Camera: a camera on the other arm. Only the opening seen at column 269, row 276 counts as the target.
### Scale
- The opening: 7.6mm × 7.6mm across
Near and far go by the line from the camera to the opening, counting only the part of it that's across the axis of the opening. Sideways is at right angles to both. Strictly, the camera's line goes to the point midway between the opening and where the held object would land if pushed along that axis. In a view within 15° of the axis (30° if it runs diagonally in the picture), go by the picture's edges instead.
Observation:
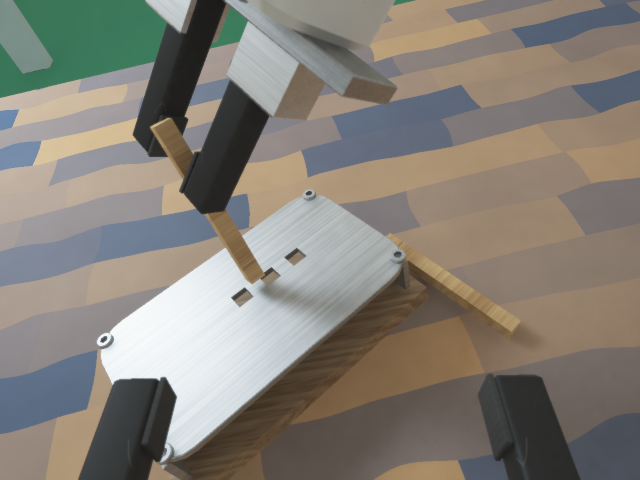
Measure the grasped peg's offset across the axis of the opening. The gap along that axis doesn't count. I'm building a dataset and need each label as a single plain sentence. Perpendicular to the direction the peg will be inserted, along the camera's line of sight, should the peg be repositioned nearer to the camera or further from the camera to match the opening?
It should be repositioned further from the camera.

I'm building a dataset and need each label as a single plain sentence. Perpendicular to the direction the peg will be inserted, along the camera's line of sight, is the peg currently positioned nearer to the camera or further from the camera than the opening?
It is positioned nearer to the camera.

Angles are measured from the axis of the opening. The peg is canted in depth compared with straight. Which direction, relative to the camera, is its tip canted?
Toward the camera

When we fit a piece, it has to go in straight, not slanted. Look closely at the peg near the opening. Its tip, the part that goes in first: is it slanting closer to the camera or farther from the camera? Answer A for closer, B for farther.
A

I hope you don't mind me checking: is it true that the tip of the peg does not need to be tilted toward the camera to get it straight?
Yes

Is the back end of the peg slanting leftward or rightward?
It slants leftward.

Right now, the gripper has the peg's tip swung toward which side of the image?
Right

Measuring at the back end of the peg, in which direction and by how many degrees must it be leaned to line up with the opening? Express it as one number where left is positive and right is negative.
-4°

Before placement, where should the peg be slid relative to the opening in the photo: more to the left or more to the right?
It should be slid more to the right.
